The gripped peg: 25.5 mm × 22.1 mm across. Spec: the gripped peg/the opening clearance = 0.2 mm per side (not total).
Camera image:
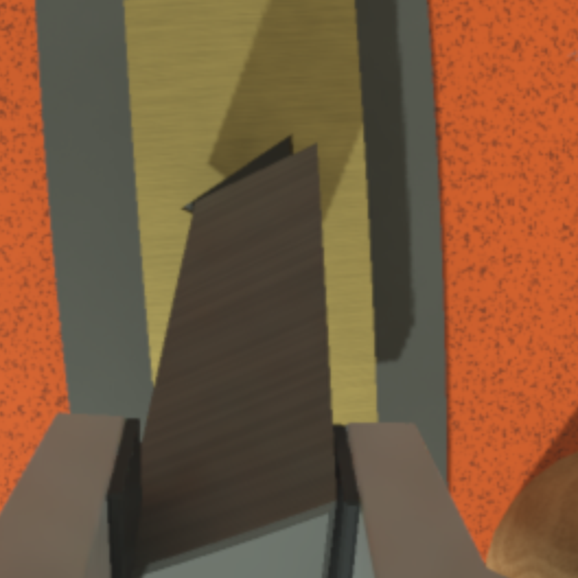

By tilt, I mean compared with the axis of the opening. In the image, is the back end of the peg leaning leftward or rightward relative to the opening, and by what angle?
Leftward, 6°
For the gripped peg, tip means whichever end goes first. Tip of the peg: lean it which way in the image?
Left
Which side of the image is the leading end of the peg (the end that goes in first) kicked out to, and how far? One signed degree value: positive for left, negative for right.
-6°
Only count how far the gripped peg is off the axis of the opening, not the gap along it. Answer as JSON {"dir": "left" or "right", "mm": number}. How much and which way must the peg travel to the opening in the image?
{"dir": "left", "mm": 2.6}
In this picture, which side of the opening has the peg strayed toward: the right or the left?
It has strayed toward the right.
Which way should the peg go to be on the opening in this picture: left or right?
left
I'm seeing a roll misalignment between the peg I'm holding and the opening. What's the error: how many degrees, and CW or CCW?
5° CW
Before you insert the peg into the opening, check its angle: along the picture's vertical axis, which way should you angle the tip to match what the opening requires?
Down
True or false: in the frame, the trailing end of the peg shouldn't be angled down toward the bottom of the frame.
True
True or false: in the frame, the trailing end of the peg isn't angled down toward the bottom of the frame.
False
